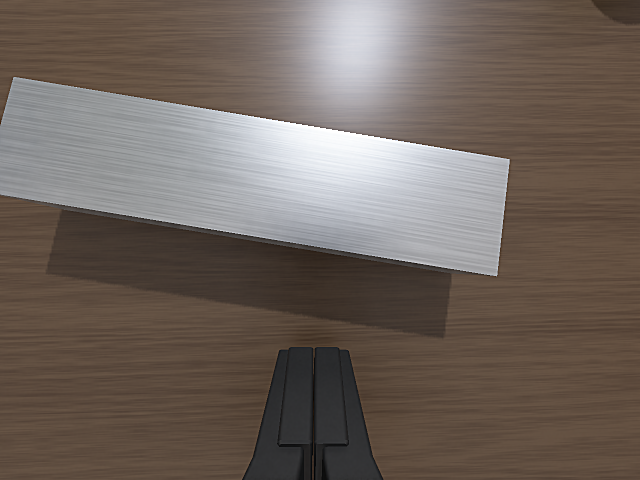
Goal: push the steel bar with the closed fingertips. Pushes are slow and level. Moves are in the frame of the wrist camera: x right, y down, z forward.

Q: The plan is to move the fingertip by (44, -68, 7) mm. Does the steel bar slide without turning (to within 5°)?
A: No.
